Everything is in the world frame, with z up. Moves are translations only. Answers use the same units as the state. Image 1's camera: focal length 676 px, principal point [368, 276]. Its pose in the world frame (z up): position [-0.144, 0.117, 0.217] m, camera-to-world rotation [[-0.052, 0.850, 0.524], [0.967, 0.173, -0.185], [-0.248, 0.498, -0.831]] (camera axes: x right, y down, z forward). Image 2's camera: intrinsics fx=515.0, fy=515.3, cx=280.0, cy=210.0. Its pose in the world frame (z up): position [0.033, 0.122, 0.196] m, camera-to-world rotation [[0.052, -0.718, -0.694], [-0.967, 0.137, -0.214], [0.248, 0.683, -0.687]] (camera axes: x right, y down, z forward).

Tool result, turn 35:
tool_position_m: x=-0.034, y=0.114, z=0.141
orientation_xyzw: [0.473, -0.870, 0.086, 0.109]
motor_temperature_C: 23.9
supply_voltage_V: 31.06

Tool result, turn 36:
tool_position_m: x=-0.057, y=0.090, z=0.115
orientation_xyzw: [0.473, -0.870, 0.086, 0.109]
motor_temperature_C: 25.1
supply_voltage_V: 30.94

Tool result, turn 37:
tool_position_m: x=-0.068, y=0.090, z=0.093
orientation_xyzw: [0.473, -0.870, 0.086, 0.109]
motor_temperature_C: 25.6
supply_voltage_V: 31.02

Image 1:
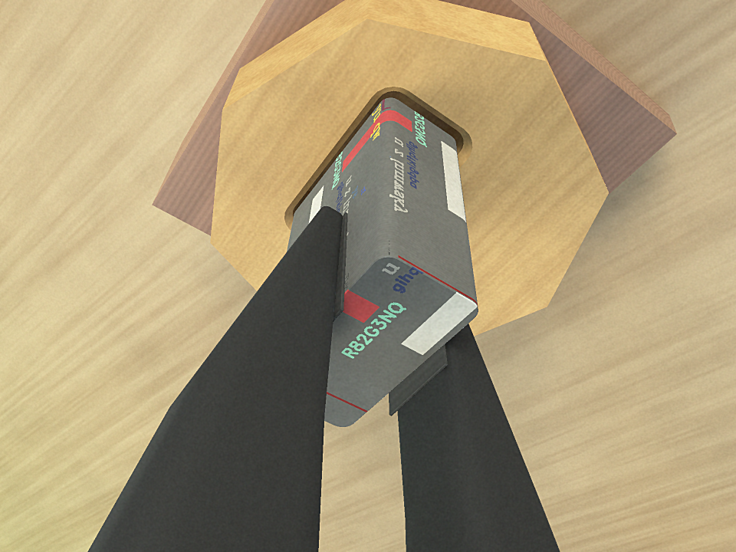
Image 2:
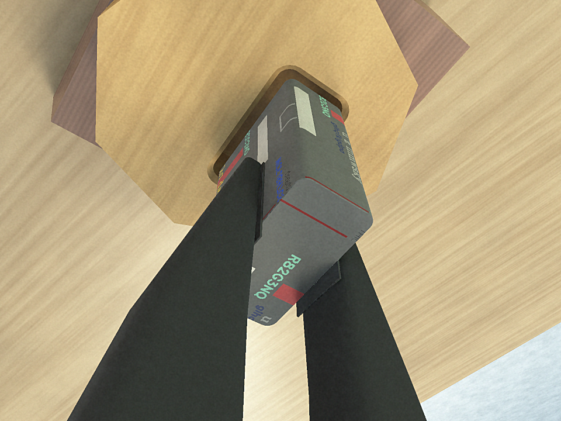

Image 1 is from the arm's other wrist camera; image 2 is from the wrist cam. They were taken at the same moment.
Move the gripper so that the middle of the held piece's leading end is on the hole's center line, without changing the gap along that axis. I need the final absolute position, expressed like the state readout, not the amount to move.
x=-0.067, y=0.091, z=0.093
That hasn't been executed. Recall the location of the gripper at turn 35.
x=-0.034, y=0.114, z=0.141
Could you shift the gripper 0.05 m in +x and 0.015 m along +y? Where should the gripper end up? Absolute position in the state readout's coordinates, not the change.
x=-0.018, y=0.105, z=0.093
